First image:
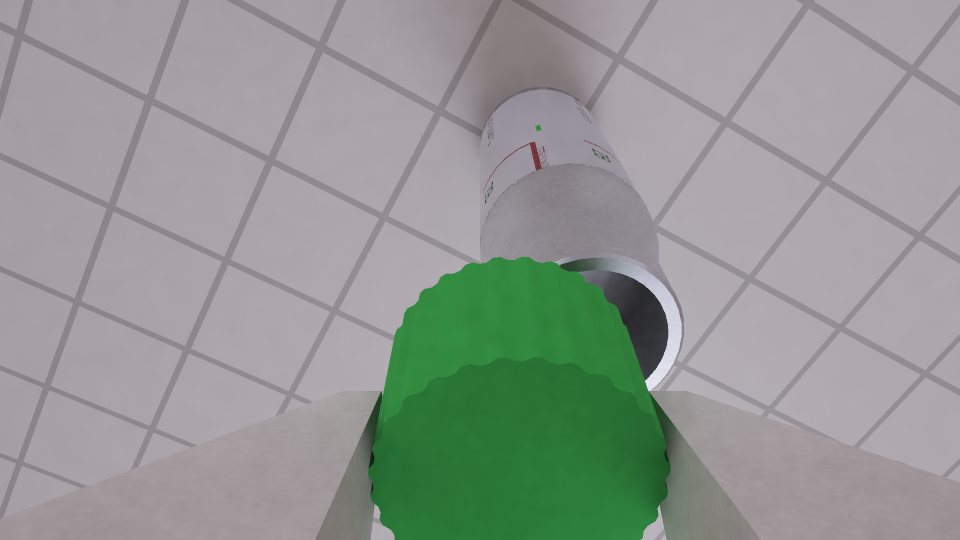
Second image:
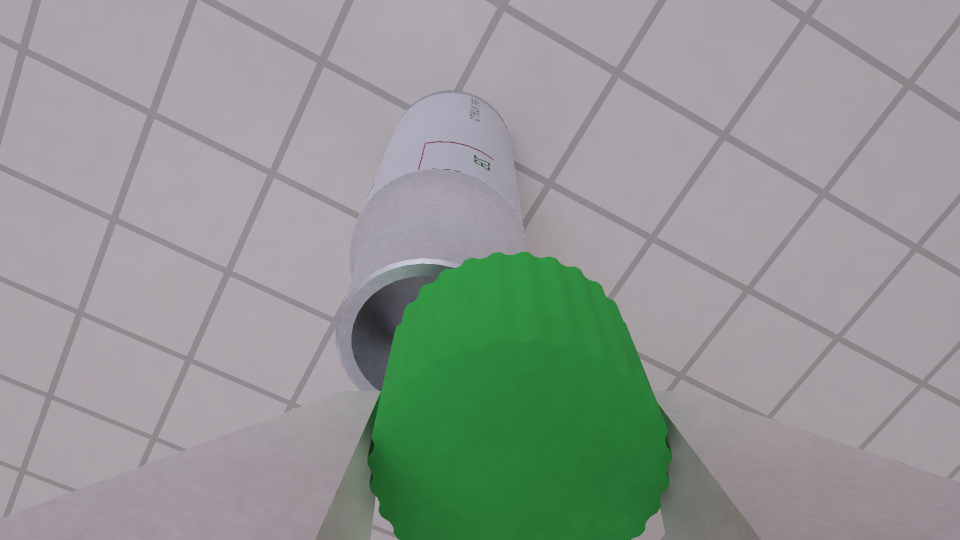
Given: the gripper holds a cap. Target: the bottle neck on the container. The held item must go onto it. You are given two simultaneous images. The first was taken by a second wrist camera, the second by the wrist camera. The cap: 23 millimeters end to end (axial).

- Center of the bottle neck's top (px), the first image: (591, 339)
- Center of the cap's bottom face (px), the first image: (511, 364)
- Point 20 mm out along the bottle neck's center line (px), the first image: (615, 425)
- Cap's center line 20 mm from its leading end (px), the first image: (517, 465)
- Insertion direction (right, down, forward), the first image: [0.00, -0.42, 0.91]
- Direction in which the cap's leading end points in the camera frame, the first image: [0.00, -0.45, 0.90]
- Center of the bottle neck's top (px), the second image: (427, 344)
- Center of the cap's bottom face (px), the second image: (510, 362)
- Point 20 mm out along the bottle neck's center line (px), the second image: (416, 431)
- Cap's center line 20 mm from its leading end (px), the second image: (518, 455)
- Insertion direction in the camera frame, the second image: [0.00, -0.42, 0.91]
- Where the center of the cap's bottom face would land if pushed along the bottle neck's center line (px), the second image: (509, 340)
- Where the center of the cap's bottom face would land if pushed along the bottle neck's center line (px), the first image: (509, 342)

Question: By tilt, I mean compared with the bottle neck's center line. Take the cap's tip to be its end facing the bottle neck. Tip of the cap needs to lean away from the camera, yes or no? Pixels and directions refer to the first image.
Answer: Yes

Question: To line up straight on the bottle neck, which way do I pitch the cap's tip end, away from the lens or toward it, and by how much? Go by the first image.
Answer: Away from the lens, 2°

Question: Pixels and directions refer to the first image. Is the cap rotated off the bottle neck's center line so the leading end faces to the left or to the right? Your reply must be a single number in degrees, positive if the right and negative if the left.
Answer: 0

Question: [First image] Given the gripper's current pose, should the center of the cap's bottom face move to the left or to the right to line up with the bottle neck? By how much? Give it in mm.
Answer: Right, 12 mm

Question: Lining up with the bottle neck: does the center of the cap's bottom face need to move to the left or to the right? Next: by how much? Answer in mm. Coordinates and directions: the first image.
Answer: Right, 12 mm

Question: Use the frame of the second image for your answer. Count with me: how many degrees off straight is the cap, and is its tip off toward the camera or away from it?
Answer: 2 degrees, away from the camera.

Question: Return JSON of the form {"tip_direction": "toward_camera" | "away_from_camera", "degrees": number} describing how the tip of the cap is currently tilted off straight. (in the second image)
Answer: {"tip_direction": "away_from_camera", "degrees": 2}
